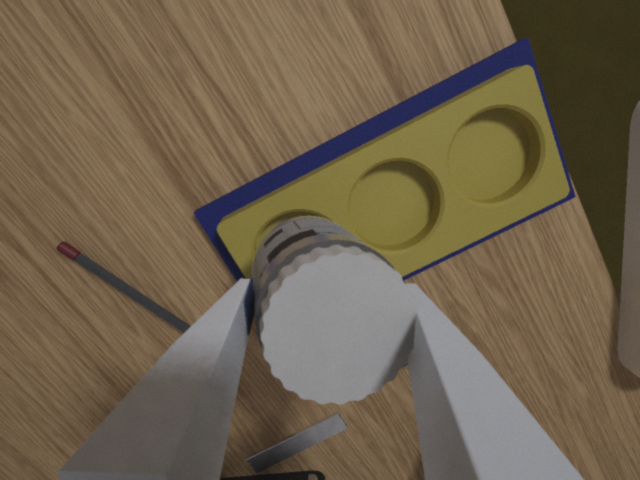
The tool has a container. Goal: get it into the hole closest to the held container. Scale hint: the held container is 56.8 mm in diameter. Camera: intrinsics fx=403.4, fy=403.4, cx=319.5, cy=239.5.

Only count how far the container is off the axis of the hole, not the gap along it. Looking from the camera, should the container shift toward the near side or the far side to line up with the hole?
Far side
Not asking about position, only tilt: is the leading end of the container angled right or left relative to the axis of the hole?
left
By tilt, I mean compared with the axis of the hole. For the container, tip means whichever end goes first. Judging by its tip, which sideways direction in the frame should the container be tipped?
Right
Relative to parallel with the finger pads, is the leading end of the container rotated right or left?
left
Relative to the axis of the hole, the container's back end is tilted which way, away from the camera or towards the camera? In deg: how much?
towards, 5.6°
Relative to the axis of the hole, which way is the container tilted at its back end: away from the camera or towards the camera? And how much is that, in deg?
towards, 5.6°
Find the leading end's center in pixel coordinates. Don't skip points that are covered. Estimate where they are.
[306, 269]
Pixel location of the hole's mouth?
[299, 256]
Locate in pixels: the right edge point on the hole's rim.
[344, 252]
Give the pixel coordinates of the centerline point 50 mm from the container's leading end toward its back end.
[325, 301]
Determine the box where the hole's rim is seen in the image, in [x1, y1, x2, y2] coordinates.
[254, 212, 344, 297]
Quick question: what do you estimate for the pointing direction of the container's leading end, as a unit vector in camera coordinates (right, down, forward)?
[-0.18, -0.19, 0.96]
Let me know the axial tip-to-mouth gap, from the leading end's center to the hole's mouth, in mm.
47.1 mm
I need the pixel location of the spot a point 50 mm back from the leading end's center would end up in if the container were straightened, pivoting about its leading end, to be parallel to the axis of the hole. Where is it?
[311, 314]
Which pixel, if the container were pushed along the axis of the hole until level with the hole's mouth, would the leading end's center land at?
[303, 241]
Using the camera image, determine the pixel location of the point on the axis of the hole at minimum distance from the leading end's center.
[301, 286]
